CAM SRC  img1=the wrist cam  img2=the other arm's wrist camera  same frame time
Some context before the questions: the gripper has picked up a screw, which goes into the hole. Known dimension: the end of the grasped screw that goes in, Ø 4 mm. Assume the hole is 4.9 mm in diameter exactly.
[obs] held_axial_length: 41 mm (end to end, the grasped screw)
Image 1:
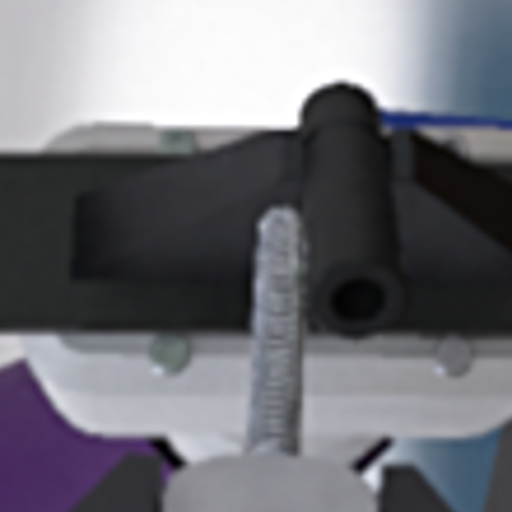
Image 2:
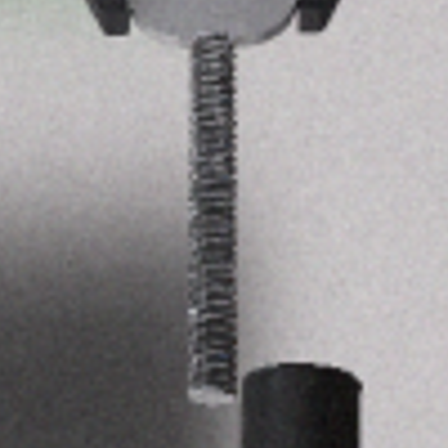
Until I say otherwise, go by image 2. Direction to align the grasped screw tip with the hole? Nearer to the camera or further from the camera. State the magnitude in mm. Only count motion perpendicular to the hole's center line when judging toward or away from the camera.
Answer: 7.9 mm nearer
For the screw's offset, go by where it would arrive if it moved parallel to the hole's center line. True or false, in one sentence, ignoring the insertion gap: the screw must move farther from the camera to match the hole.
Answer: False, it must not move farther from the camera.
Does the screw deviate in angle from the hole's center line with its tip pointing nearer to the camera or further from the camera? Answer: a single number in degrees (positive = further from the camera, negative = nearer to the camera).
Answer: -1
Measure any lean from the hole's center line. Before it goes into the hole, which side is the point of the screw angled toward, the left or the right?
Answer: It's angled toward the right.
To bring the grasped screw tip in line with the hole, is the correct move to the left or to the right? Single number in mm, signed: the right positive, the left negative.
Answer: 6.6
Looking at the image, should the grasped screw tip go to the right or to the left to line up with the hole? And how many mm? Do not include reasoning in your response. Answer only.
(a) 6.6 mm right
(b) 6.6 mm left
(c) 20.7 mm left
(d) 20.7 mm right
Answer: a
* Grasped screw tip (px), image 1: [284, 226]
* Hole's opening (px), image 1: [358, 301]
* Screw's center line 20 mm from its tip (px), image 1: [276, 371]
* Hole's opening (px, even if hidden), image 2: [302, 377]
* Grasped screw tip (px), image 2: [213, 398]
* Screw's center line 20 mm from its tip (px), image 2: [213, 160]
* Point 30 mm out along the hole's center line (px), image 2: [314, 14]
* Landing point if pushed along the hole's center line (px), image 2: [213, 401]
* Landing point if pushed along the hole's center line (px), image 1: [284, 225]
